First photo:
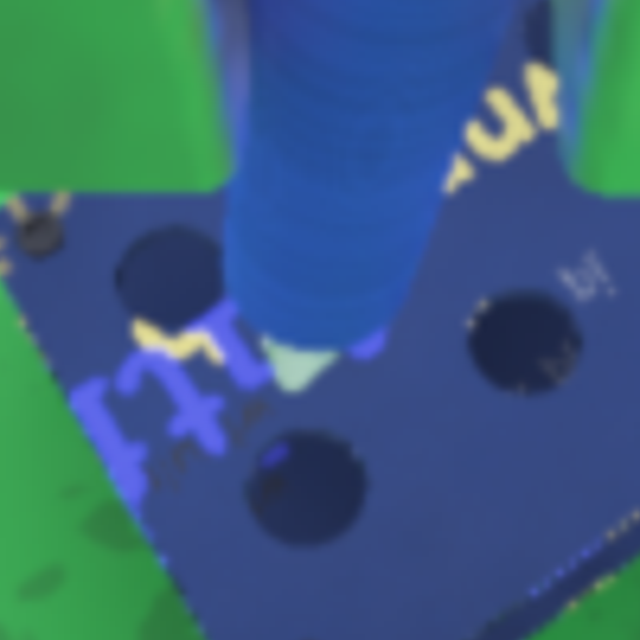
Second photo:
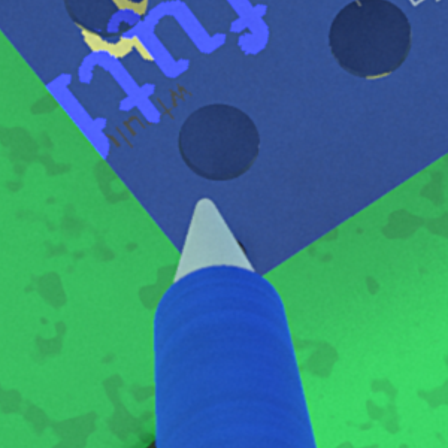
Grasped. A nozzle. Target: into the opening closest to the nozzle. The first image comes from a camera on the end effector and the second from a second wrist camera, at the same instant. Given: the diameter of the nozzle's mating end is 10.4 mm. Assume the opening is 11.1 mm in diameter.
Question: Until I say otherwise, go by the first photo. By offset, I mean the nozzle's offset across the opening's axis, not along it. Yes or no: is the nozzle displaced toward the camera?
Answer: No

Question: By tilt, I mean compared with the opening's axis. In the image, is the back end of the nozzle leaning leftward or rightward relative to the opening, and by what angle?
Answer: Rightward, 6°

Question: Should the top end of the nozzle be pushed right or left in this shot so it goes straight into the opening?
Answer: Left.

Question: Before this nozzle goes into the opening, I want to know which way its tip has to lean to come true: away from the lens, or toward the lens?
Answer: Toward the lens

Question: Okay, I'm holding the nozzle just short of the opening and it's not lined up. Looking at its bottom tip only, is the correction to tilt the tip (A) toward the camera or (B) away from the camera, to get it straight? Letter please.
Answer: A
